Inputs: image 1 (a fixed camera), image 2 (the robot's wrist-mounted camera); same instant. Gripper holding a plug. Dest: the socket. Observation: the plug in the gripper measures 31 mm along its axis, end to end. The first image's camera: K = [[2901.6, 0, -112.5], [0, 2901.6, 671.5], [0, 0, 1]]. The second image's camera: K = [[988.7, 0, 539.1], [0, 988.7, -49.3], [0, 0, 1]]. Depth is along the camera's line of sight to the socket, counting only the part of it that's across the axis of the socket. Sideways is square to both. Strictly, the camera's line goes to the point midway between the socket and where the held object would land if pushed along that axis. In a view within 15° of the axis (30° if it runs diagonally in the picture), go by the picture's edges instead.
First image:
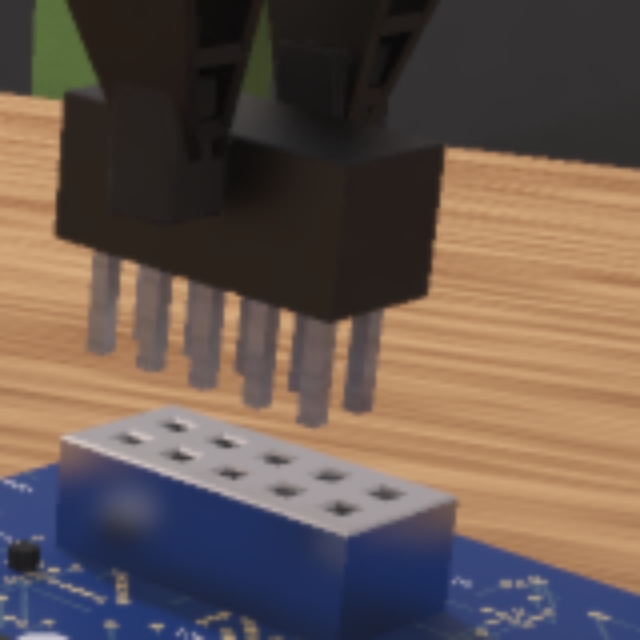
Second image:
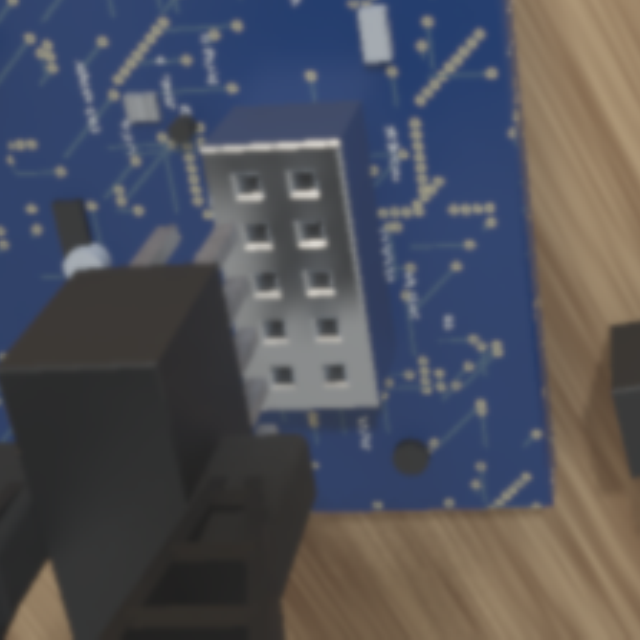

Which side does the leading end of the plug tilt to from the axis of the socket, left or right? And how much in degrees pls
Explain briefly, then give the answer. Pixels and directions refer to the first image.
Leading end at (225, 380)
30 mm back along its center line: (249, 121)
If it were straight, that would be at (244, 120)
The difference has a component of 5.3 px right
At about 9.08 px/mm, that's 5.3 / 9.08 = 0.6 mm
Its tail end leans asin(0.6 / 30) = 1° that way, so its leading end points left
So: left, 1°
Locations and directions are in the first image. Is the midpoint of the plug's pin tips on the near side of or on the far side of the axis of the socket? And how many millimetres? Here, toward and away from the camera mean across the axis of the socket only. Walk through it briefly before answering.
The first image: leading end at (225, 380), socket at (254, 464)
The second image: leading end at (220, 336), socket at (291, 283)
Let g be the gap along the axis, d the offset away from the first image's camera, and s the offset to the right in the first image
s ≈ -4.0 mm
In the first image it looks 9.4 mm out along the axis: 0.95 g + 0.32 d = 9.4
In the second image it looks 9.7 mm out along the axis: 0.61 g - 0.75 d + 0.26 s = 9.7
Solving: g = 11.6 mm, d = -4.9 mm
So: near side, 4.9 mm
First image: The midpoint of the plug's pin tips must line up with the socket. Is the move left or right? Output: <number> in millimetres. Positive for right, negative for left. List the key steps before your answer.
Leading end at (225, 380), socket at (254, 464)
Gap along the axis ≈ 11.6 mm
Pushed straight in, it lands at (218, 475)
Its miss has a component of 34.8 px left
Scale that way ≈ 8.59 px/mm
Offset = 34.8 / 8.59 = 4.1 mm
So: 4.1
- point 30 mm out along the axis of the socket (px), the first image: (273, 214)
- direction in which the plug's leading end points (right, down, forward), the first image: [-0.04, 0.91, 0.41]
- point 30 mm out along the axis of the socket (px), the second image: (215, 436)
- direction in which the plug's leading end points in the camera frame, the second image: [0.05, -0.29, 0.96]
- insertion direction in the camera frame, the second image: [0.05, -0.27, 0.96]
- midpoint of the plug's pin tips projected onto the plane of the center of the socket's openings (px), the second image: (249, 285)
